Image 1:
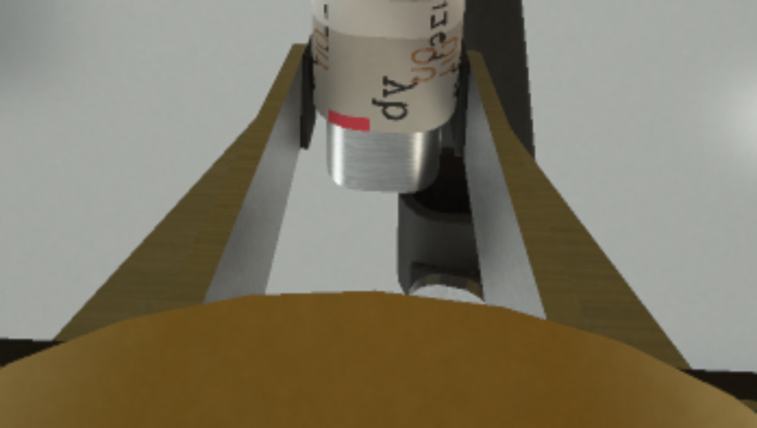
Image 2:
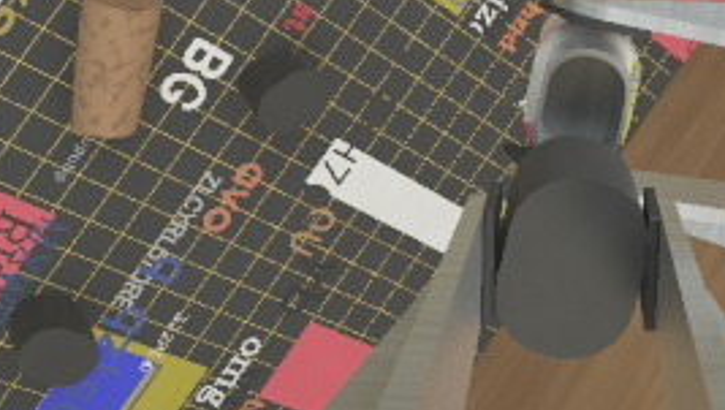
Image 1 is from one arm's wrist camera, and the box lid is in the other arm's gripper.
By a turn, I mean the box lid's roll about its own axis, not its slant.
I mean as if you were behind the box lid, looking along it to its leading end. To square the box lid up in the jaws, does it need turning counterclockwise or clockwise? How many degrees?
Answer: Counterclockwise, 11°
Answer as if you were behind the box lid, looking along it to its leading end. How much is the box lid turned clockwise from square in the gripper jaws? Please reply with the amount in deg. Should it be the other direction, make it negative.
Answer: 11
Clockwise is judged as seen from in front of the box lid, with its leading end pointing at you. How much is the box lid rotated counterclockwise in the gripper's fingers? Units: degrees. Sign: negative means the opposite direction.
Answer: 11
